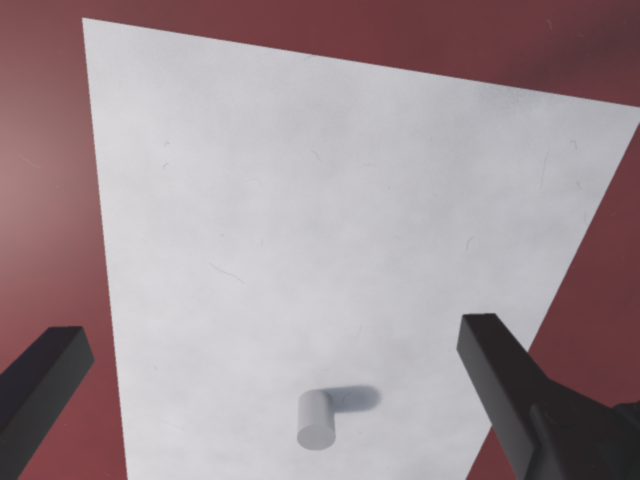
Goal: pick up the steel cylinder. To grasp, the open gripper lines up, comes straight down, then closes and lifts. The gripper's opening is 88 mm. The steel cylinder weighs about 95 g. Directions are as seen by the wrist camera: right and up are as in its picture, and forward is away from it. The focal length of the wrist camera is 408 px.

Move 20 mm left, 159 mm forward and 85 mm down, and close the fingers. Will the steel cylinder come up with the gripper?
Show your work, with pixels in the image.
Open fingertips: (199, 415) and (340, 410)
Their height above the table: 16 mm
Way in: clear.
The fingers overlap it by 11 mm from their tips.
They only catch its edge, so the first finger pushes it aside.
Answer: No.
